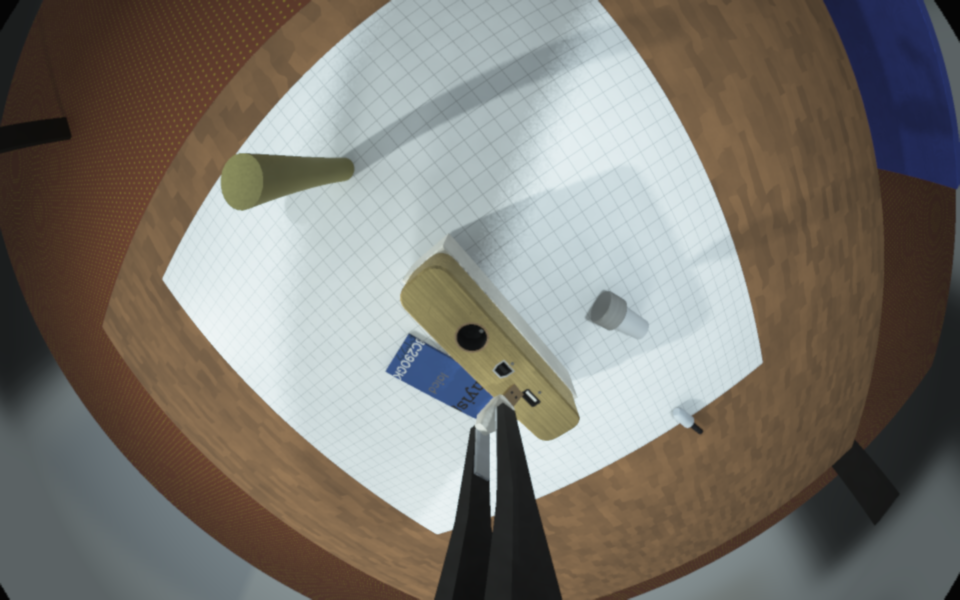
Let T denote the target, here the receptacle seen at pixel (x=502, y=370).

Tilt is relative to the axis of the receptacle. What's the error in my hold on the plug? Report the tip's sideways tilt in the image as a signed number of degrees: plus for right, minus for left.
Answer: 34°
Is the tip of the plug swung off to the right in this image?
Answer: Yes.
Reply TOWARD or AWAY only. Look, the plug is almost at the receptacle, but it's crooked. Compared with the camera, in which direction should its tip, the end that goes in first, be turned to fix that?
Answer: AWAY
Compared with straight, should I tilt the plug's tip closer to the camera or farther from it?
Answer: Farther from the camera.
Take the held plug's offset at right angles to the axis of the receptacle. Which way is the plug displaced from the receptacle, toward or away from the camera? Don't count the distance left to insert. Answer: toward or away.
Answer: away
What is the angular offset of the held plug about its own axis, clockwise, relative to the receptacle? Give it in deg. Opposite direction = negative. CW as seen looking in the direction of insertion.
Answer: -8
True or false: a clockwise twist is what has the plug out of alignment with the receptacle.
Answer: False
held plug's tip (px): x=515, y=390
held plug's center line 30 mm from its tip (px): x=485, y=426
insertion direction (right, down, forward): [0.02, -0.40, 0.92]
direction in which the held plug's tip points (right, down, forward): [0.56, -0.43, 0.71]
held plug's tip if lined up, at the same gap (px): x=503, y=379
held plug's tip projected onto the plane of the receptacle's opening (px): x=513, y=380
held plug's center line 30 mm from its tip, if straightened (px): x=519, y=428
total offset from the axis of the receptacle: 10.0 mm
